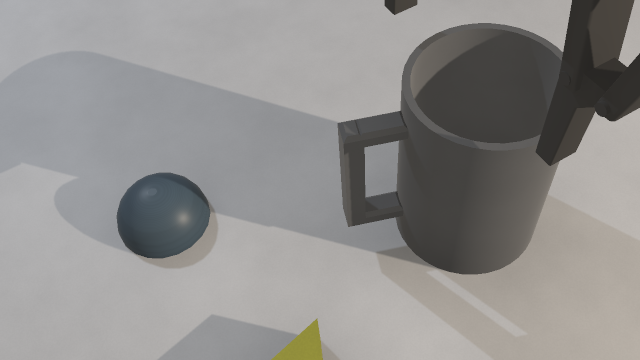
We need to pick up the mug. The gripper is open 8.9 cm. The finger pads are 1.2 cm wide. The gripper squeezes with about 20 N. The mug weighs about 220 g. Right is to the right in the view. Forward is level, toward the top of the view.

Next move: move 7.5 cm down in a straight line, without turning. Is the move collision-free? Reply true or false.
true
